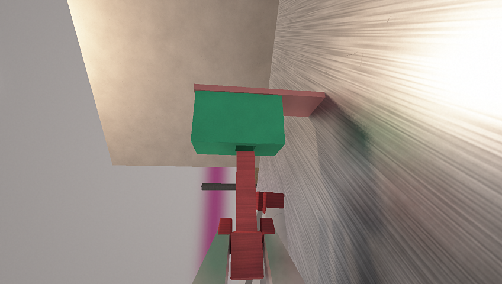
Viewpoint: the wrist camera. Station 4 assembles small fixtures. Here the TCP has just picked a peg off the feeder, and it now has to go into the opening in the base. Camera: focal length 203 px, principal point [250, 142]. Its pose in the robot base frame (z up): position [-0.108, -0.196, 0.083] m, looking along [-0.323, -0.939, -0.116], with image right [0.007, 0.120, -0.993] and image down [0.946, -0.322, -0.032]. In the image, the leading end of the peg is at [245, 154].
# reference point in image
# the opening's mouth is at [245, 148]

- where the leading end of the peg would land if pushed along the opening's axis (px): [245, 147]
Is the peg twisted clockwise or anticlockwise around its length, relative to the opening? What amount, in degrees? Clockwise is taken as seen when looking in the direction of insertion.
Can't tell exactly from this view: probably between 16° clockwise and 12° anticlockwise. A closer look or another angle would help.
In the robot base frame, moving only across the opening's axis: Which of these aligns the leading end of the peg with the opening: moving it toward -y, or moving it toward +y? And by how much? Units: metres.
Can't tell exactly from this view: probably between 0.0100 m -y and 0.0020 m +y. A closer look or another angle would help.
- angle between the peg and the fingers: 46°
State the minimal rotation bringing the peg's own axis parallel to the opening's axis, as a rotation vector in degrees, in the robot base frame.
[0, 0, -9]
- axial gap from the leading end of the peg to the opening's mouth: 0.0055 m
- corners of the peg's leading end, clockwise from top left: [237, 150], [253, 150], [252, 157], [237, 157]
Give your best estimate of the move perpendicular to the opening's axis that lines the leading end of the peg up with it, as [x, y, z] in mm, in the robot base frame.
[0.0, -1.9, -0.1]
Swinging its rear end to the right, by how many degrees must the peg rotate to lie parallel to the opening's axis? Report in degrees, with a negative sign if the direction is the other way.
-1
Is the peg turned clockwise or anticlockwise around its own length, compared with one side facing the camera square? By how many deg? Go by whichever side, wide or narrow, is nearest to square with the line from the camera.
Unclear from this view: somewhere between 7° clockwise and 20° anticlockwise. A closer look or another angle would help.
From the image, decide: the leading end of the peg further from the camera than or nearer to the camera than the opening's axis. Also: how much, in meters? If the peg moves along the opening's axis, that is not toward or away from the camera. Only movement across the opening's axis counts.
Can't tell exactly from this view: probably between 0.0070 m nearer and 0.0050 m further. I'd look again from closer, or from another side.
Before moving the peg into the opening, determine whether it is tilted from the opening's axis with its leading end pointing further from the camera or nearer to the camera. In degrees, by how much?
further, 9°
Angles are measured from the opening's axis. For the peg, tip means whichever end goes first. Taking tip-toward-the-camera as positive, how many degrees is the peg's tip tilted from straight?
-9 degrees
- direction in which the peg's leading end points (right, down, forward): [-0.03, -0.88, 0.47]
